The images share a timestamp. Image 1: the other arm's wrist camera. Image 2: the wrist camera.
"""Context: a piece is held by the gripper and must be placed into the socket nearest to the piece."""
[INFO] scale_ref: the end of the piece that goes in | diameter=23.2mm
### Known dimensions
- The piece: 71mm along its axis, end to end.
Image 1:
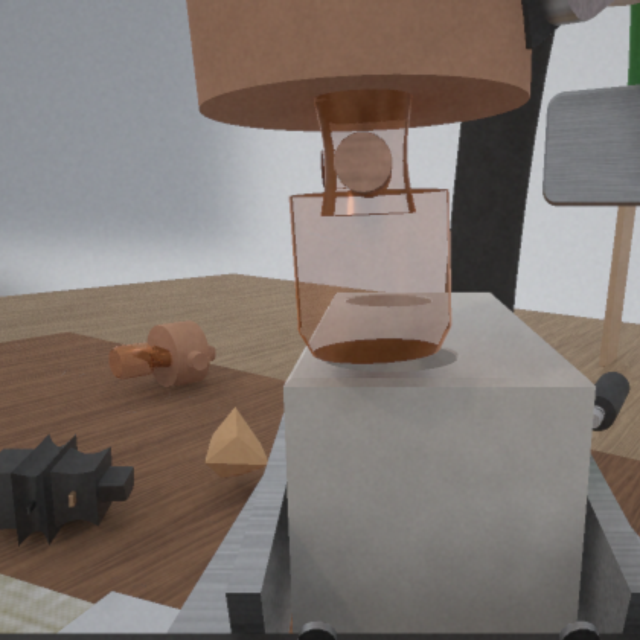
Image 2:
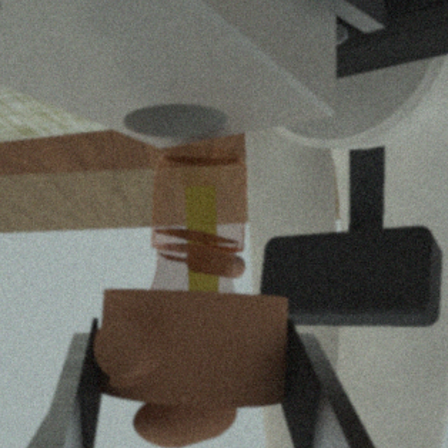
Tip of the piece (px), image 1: (376, 349)
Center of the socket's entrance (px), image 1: (389, 354)
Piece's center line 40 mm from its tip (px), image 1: (363, 69)
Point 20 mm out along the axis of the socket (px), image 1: (389, 239)
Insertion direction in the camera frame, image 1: [0.00, 0.97, 0.24]
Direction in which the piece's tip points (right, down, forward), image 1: [0.04, 0.98, 0.22]
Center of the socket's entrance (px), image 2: (175, 122)
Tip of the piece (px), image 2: (201, 156)
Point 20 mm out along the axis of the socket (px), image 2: (175, 209)
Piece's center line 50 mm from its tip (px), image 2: (191, 355)
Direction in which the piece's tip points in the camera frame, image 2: [0.05, -1.00, 0.00]
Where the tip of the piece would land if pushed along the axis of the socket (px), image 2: (201, 139)
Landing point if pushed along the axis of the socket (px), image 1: (376, 376)
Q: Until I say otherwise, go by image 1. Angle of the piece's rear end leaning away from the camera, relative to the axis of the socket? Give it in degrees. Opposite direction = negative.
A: +1
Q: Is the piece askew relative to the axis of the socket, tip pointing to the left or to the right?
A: Right
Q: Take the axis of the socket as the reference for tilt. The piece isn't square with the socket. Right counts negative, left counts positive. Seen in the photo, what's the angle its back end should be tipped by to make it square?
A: -2°
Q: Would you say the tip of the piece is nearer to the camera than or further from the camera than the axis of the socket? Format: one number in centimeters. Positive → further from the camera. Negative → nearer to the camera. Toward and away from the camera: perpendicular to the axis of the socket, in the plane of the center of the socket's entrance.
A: -1.5
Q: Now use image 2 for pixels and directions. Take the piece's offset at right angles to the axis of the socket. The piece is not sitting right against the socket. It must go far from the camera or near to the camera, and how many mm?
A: Near to the camera, by 14 mm.
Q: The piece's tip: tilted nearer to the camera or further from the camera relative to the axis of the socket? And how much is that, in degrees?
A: 0°
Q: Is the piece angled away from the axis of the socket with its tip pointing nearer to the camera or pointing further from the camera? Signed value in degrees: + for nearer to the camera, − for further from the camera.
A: 0
